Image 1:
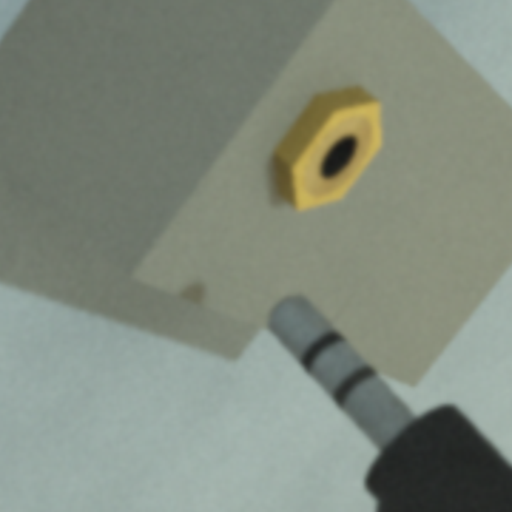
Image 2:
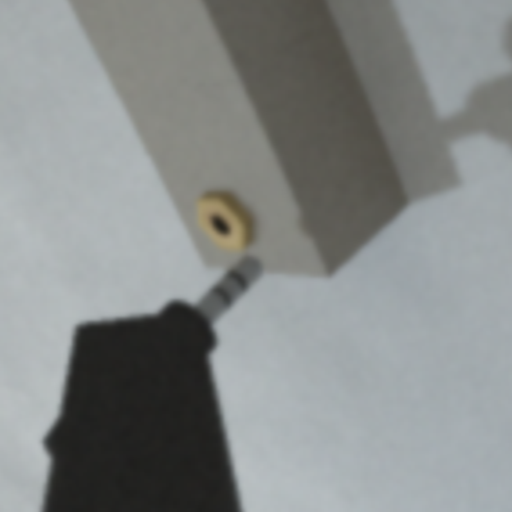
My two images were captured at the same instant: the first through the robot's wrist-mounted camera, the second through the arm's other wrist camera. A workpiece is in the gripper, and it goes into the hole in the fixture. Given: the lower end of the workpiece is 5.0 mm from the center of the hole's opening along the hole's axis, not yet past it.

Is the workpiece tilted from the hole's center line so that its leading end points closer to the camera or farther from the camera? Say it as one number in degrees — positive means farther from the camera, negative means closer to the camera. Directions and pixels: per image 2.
5
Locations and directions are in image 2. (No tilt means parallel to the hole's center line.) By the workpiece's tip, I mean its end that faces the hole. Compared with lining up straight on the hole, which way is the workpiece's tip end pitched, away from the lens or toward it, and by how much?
Away from the lens, 5°
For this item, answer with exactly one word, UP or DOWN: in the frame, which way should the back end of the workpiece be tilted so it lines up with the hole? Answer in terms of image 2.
UP
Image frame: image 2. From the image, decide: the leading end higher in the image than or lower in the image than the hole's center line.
lower
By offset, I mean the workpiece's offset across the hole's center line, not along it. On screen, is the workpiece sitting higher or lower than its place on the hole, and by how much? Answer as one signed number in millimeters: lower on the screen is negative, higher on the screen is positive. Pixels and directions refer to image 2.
-7.0 mm
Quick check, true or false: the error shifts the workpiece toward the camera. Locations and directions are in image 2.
True
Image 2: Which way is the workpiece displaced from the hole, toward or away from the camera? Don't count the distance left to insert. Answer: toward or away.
toward
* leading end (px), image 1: (282, 308)
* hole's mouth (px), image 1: (338, 156)
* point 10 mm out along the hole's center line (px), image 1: (438, 239)
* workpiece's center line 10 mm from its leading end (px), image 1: (374, 407)
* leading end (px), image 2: (255, 263)
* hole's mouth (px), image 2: (220, 224)
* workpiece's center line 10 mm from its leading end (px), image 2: (209, 308)
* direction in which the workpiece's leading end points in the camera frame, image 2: [0.63, -0.66, 0.41]
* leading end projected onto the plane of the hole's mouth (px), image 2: (279, 243)
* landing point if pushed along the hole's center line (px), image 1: (234, 266)
